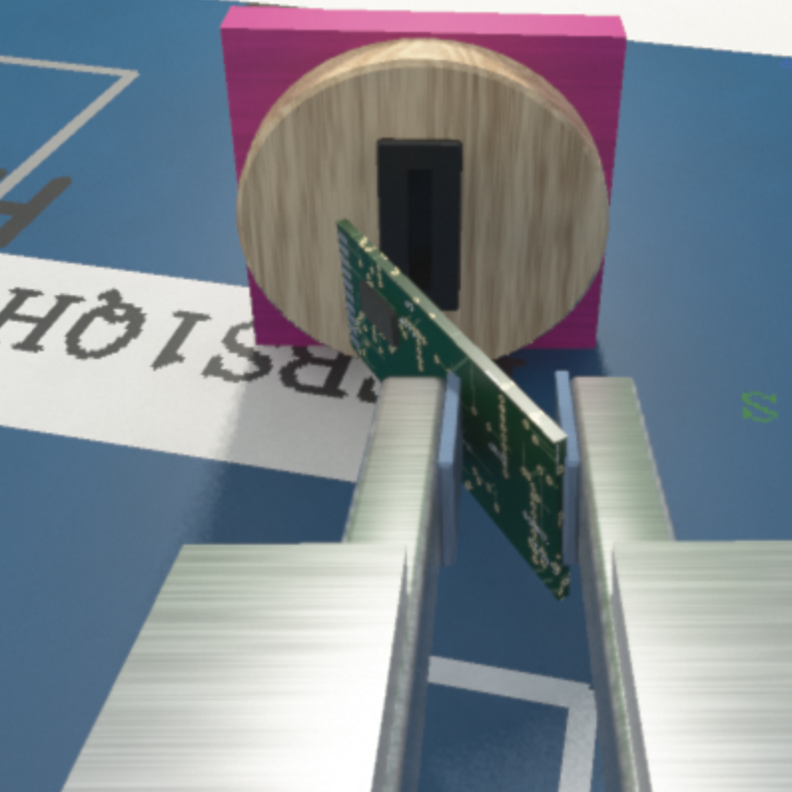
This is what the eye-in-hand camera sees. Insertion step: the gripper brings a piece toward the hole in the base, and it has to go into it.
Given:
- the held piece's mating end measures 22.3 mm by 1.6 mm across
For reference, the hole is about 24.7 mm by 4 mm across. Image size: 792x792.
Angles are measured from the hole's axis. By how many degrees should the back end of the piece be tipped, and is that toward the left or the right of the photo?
27°, toward the left.

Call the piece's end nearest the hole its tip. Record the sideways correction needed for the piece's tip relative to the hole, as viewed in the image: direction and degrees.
Right, 27°

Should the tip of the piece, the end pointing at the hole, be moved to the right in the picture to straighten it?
Yes

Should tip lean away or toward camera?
toward

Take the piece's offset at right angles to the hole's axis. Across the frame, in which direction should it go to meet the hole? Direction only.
right

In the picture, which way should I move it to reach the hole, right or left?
right

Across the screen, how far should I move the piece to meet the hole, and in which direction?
10.5 mm to the right

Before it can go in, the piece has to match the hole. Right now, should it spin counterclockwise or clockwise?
clockwise
